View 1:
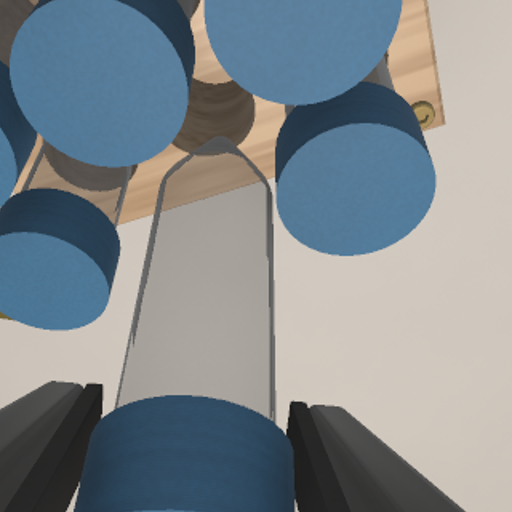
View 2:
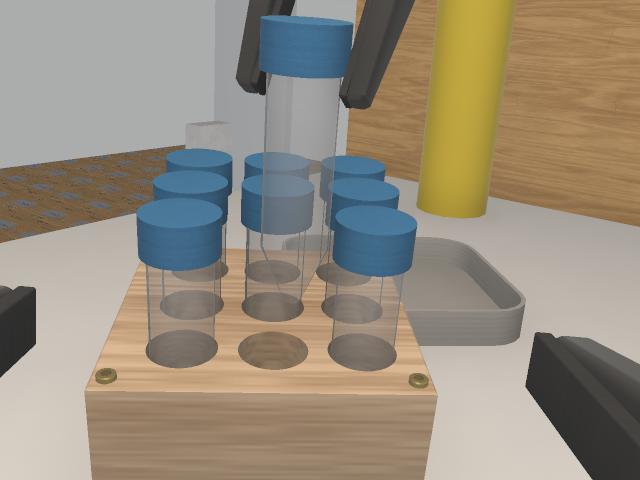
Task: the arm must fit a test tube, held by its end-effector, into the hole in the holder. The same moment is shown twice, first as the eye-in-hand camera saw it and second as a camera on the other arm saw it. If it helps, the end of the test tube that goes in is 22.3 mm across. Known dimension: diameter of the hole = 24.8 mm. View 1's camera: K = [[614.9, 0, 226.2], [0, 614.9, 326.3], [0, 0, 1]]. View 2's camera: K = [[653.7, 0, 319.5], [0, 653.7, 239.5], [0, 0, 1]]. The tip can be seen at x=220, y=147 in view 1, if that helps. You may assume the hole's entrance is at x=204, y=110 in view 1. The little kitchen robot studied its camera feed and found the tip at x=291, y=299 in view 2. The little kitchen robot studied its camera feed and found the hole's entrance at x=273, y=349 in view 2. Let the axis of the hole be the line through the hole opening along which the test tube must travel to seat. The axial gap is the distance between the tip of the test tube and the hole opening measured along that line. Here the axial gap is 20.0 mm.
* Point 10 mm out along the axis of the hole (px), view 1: x=201, y=132
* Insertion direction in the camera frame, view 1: [0.04, -0.73, 0.68]
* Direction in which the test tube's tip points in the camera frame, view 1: [0.04, -0.73, 0.68]
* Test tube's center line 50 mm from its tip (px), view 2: x=299, y=157
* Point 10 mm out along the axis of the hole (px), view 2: x=274, y=325
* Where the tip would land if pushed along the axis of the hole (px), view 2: x=288, y=349
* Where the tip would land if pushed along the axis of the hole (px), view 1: x=224, y=103

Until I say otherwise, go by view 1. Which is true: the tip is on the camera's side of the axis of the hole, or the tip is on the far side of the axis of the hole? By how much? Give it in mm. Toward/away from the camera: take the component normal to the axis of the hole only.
Camera's side, 2.7 mm

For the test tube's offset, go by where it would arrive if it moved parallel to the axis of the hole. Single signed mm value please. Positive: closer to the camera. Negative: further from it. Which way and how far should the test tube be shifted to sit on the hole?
-2.7

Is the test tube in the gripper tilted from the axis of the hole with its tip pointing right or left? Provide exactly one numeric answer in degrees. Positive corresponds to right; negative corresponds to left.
0

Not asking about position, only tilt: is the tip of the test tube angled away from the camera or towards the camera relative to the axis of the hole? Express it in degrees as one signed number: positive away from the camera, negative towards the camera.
0

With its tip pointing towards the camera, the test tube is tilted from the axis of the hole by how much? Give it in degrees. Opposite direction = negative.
0
